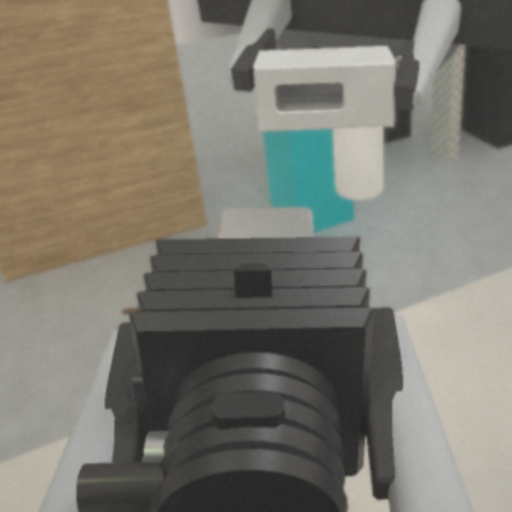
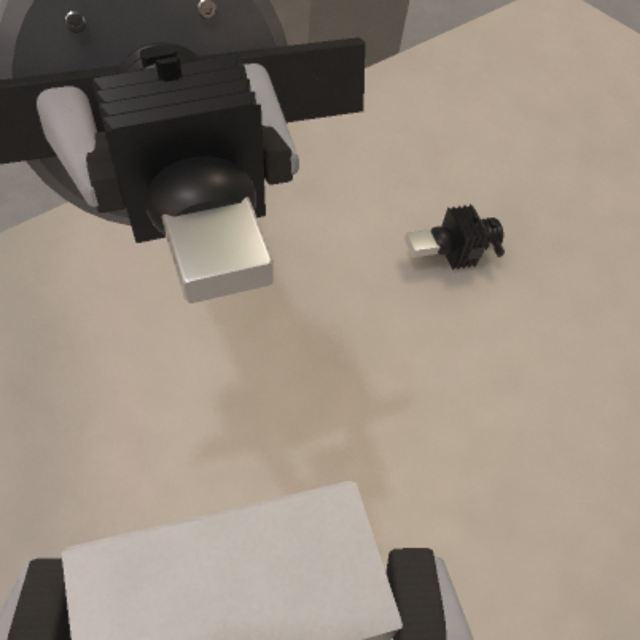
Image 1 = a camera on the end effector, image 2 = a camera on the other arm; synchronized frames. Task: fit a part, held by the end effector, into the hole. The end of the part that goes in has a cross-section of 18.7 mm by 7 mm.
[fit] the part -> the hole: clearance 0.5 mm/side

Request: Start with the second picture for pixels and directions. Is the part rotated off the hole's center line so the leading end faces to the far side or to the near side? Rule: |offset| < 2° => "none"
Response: near side

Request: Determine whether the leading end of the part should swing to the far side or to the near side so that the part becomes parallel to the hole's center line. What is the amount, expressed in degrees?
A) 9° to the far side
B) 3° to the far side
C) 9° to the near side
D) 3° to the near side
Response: B

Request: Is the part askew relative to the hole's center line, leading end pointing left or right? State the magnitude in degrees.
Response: 2° right

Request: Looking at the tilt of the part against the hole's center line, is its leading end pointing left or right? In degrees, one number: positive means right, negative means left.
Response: 2

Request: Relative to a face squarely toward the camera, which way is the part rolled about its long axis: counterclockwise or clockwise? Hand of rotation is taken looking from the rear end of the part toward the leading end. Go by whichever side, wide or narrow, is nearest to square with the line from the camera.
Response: counterclockwise

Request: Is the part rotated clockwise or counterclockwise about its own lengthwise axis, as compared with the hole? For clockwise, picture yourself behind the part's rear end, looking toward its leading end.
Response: clockwise

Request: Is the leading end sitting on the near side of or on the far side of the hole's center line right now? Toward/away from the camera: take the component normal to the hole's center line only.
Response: far side

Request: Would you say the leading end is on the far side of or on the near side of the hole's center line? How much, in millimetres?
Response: 12 mm to the far side

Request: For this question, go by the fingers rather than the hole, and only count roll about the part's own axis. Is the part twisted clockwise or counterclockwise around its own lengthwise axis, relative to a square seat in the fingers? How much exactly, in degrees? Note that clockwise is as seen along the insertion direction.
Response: 3° clockwise
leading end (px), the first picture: (268, 221)
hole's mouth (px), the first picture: (309, 97)
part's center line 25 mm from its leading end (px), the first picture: (263, 295)
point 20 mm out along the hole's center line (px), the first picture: (308, 120)
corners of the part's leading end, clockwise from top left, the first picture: (225, 208), (309, 207), (309, 234), (227, 235)
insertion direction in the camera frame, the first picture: [0.00, -0.42, 0.91]
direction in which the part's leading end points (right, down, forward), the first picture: [-0.04, -0.47, 0.88]
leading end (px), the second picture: (230, 283)
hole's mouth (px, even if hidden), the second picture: (246, 524)
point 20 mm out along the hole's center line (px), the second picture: (218, 407)
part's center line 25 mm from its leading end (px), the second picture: (200, 197)
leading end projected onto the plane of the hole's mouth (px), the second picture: (299, 533)
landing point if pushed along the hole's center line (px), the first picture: (281, 136)

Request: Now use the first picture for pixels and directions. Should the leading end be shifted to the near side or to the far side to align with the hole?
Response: near side

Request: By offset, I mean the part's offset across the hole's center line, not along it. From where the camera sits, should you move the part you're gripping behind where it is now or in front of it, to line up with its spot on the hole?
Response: In front
